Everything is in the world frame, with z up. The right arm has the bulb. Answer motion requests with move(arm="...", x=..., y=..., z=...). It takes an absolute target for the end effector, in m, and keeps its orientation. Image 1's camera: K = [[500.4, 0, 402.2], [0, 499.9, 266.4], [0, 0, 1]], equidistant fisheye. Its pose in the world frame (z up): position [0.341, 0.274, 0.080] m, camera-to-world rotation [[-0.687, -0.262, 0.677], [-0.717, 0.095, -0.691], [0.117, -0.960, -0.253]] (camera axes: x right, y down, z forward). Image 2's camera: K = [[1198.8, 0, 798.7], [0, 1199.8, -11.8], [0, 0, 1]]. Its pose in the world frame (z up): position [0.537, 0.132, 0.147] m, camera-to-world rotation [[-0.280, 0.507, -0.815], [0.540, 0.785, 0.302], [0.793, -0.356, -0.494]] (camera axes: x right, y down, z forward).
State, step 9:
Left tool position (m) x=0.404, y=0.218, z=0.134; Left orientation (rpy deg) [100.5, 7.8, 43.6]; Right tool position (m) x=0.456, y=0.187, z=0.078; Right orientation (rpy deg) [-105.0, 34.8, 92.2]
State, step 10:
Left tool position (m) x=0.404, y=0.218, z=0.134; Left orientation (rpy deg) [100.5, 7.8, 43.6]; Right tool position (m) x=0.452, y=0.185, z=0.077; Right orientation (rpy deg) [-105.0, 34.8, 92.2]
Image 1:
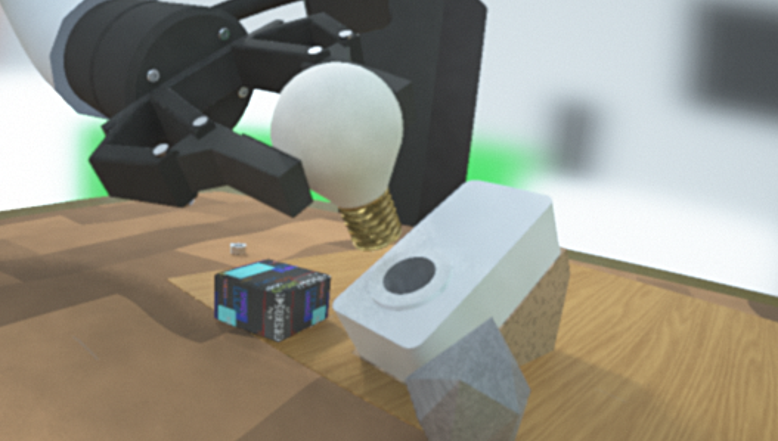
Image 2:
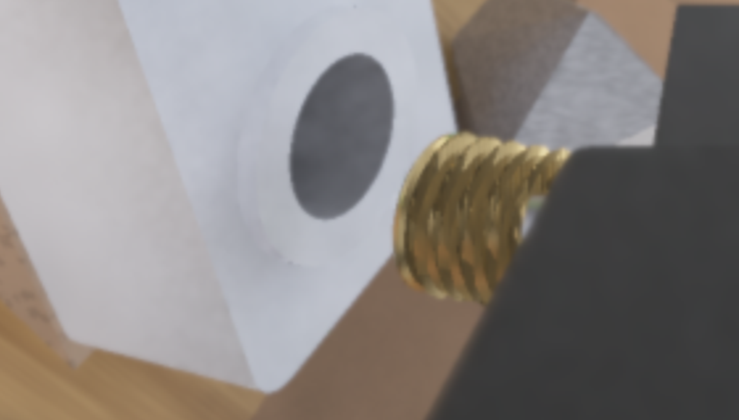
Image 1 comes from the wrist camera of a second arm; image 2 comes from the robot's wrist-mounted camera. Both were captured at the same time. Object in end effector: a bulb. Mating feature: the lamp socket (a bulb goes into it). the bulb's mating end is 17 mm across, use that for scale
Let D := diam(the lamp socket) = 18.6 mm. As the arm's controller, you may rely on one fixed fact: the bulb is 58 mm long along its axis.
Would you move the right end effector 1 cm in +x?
move(arm="right", x=0.462, y=0.185, z=0.077)
